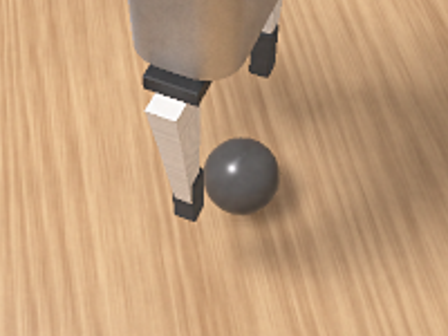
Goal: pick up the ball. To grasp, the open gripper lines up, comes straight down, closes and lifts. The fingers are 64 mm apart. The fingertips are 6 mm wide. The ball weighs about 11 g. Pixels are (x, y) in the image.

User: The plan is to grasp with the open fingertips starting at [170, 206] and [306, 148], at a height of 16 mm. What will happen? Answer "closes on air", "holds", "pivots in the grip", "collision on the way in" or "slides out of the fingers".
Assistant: holds
